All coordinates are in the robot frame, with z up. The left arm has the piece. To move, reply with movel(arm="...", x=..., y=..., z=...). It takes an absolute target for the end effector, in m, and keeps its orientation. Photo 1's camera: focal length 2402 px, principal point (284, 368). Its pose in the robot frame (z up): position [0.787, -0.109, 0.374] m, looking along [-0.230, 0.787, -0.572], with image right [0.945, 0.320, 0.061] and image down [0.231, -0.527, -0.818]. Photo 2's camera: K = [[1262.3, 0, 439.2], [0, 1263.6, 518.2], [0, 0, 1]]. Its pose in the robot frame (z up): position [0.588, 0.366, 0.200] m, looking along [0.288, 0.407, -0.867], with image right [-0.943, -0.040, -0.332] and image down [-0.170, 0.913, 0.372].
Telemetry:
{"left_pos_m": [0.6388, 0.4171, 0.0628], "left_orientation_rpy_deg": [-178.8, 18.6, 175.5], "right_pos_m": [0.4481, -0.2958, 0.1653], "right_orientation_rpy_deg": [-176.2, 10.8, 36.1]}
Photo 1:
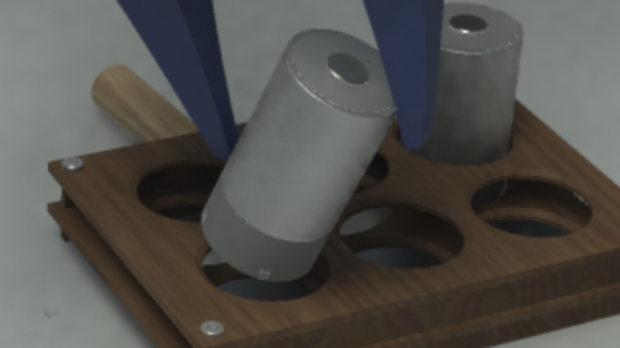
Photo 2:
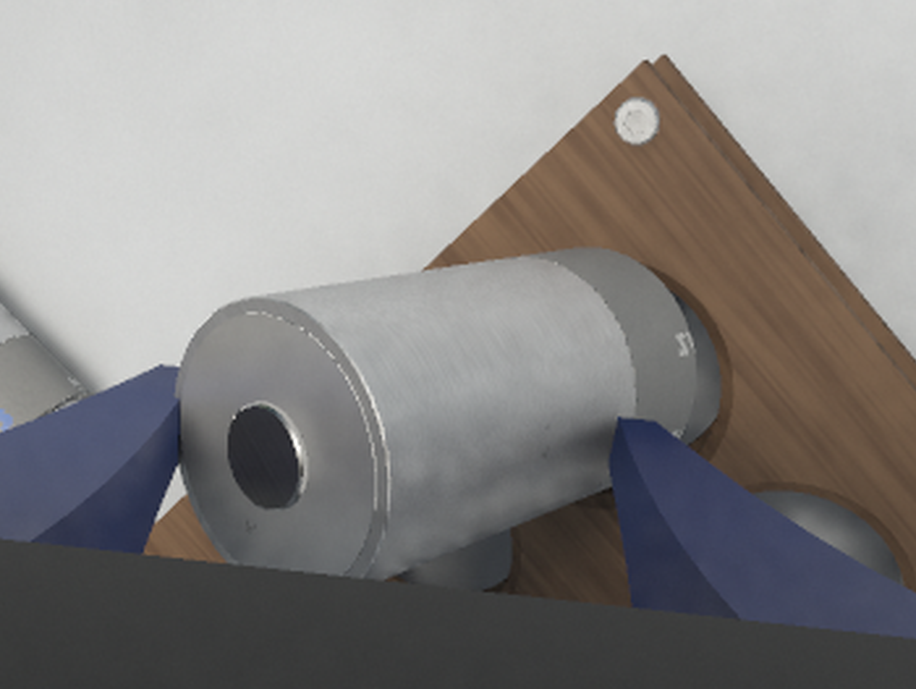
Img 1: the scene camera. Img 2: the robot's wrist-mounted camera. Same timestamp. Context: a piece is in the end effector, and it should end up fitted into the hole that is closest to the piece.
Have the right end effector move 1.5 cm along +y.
movel(arm="right", x=0.4481, y=-0.2808, z=0.1653)
